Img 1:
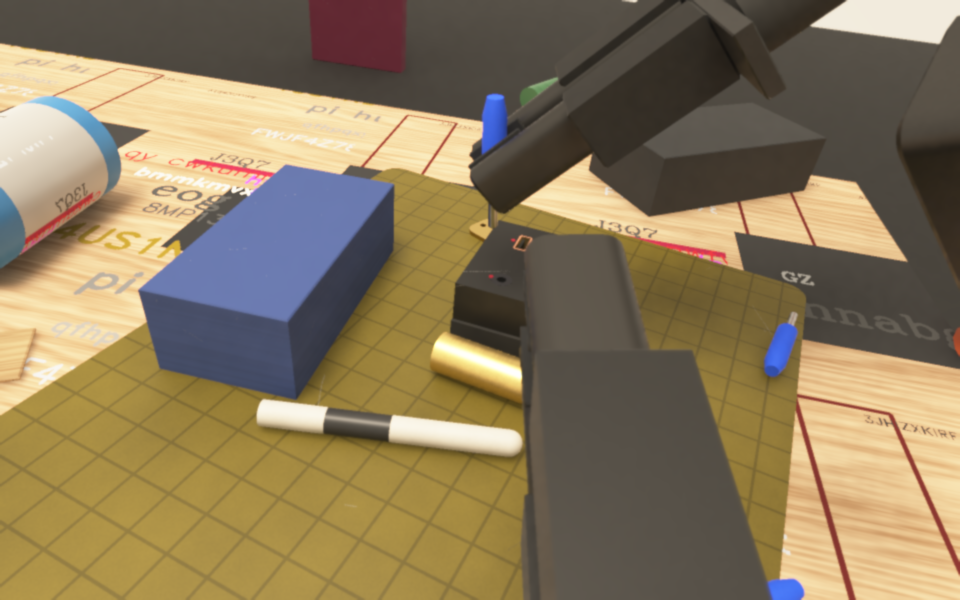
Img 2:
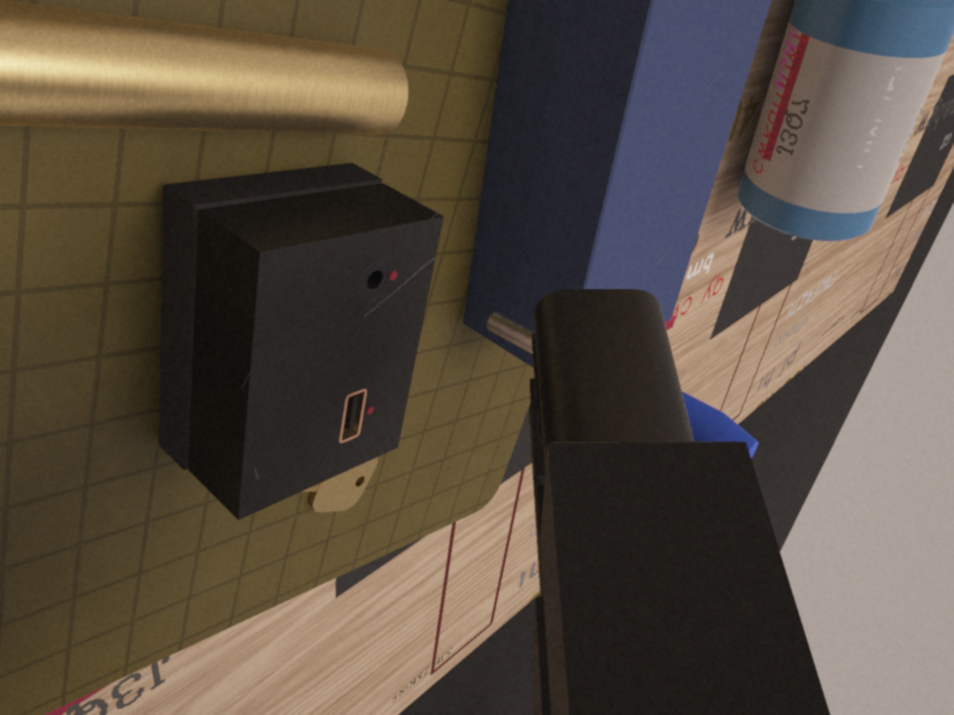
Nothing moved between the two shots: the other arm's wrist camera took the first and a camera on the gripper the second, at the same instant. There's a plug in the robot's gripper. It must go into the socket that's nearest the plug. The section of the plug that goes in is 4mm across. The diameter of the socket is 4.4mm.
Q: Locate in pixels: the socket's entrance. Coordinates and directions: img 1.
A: [501, 279]
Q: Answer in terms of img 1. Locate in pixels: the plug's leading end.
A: [492, 226]
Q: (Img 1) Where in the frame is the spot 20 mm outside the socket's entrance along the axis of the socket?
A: [506, 241]
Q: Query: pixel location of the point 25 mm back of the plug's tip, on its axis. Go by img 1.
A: [493, 171]
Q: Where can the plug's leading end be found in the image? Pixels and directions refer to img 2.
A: [490, 319]
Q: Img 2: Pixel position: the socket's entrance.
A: [374, 279]
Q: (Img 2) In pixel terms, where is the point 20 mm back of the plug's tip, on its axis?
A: [575, 364]
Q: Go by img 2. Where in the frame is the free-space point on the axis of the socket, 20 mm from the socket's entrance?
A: [441, 322]
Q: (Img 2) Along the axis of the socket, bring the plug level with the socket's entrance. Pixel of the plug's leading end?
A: [398, 262]
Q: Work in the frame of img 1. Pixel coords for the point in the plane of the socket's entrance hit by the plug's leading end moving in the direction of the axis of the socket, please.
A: [486, 279]
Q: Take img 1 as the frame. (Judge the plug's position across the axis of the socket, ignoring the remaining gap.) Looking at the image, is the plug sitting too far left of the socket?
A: Yes
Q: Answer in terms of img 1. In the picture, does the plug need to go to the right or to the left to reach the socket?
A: It needs to go to the right.
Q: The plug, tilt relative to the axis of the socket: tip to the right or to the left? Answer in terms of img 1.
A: right
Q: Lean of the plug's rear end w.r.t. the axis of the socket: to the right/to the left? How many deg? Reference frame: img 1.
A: 5° left
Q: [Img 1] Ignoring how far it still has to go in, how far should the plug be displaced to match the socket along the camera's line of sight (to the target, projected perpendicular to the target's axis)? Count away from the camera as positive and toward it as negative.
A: +1.1 mm
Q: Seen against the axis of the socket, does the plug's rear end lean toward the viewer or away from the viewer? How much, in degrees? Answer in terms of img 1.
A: 0°
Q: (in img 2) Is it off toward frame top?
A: Yes
